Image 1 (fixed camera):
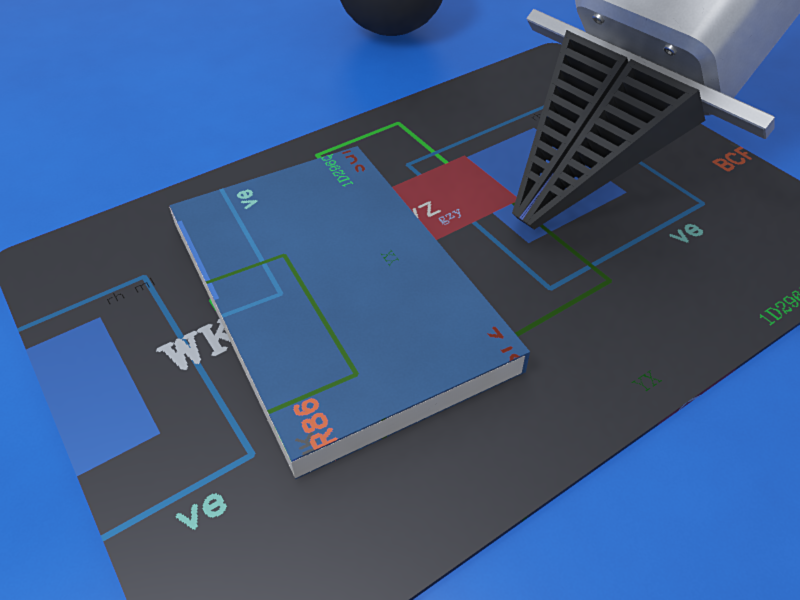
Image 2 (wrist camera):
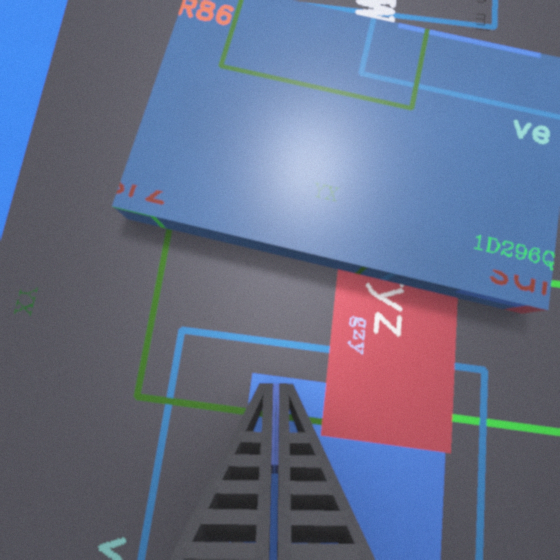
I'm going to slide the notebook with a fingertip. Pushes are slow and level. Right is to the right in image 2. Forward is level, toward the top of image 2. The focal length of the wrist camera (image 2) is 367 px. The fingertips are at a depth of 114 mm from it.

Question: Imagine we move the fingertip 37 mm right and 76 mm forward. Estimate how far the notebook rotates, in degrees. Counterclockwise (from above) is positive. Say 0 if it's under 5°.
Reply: 18

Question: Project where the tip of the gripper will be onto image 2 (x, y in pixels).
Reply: [383, 163]

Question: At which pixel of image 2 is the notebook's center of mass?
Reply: [350, 140]
